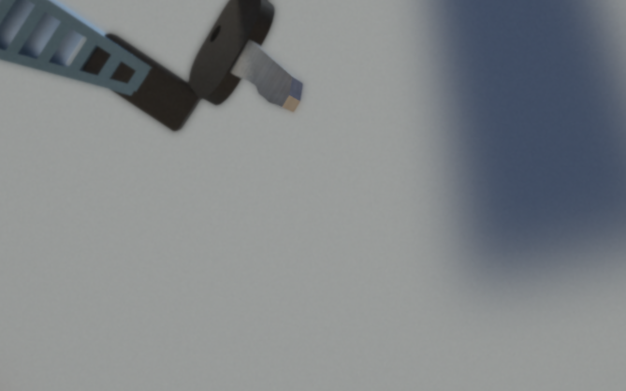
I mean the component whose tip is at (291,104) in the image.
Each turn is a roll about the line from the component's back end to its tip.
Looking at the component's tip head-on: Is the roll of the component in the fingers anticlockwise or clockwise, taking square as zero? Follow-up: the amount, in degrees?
Anticlockwise, 4 deg
